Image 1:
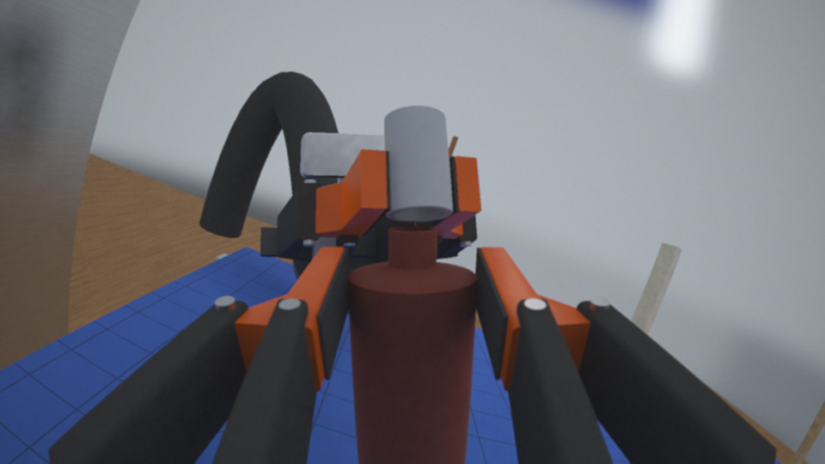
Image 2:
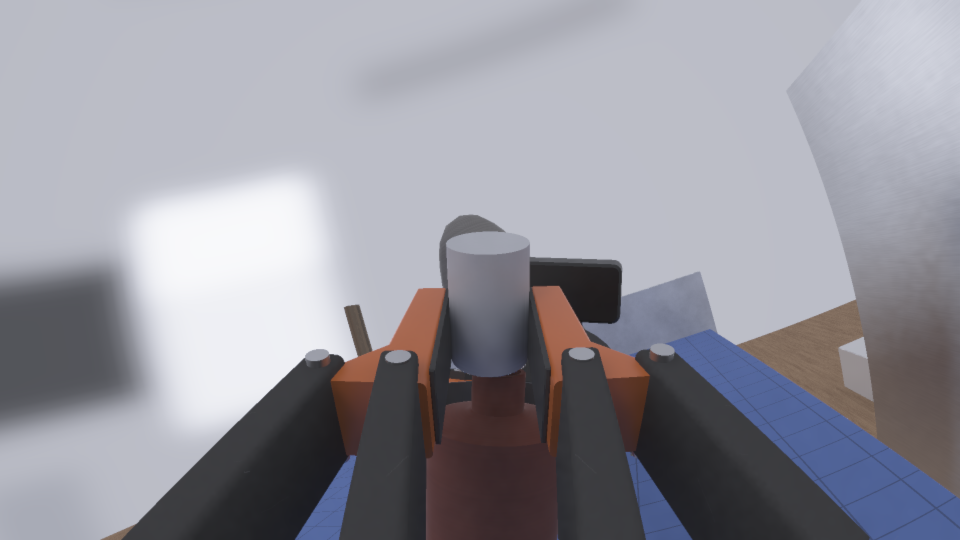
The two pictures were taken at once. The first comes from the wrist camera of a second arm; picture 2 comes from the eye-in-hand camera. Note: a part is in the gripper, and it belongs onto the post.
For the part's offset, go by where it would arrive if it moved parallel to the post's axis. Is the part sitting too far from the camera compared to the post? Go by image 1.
Yes
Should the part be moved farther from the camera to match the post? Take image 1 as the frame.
No
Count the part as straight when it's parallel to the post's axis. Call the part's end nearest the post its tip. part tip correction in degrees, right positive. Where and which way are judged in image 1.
-3
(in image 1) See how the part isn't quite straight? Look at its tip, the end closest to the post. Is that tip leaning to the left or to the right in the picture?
Right
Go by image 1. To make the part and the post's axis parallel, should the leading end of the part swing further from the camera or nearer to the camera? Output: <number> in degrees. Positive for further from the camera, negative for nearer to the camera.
19
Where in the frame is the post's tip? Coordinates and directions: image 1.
(412, 228)
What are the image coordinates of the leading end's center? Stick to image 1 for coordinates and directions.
(419, 215)
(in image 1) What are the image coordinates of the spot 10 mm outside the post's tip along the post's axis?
(412, 194)
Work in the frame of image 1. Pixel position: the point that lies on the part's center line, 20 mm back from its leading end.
(416, 152)
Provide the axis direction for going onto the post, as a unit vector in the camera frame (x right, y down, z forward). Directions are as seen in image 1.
[0.00, 0.99, 0.14]
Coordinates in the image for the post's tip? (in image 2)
(499, 370)
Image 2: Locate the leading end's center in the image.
(489, 357)
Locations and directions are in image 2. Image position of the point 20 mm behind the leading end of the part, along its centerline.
(488, 286)
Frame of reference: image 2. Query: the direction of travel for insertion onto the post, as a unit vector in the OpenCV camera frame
[-0.03, 1.00, 0.01]
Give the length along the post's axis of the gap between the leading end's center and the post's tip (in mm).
3.8 mm
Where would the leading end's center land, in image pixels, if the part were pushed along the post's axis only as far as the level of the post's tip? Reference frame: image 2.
(489, 371)
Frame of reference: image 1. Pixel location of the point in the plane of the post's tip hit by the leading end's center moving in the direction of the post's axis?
(419, 227)
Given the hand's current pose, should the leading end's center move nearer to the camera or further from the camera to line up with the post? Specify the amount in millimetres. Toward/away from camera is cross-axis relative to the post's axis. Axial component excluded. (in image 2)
further, 1.7 mm
